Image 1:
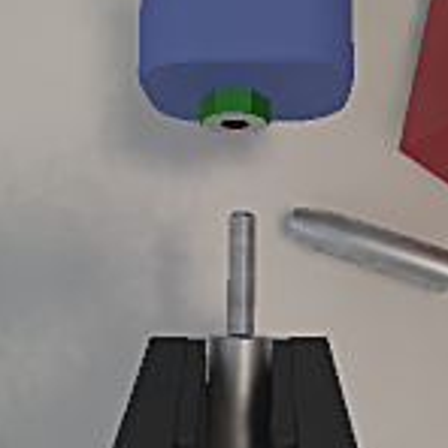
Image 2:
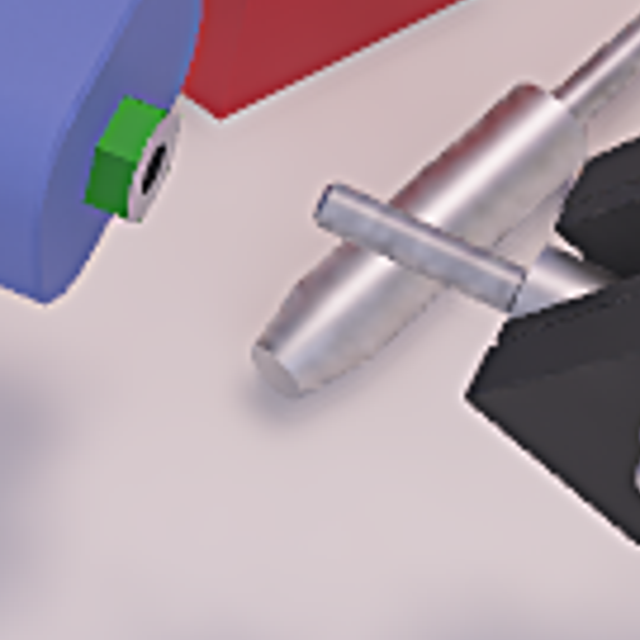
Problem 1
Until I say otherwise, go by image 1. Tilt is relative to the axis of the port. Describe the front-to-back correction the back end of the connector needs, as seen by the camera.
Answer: Leaning toward the camera

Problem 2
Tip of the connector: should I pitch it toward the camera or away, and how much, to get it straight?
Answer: Away, 5°

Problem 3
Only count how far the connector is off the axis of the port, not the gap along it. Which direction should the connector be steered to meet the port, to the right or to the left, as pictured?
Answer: It should be steered to the left.

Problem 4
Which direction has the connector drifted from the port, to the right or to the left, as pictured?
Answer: It has drifted to the right.

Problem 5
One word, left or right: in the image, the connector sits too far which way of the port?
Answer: right

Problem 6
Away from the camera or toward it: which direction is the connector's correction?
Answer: Away from the camera.
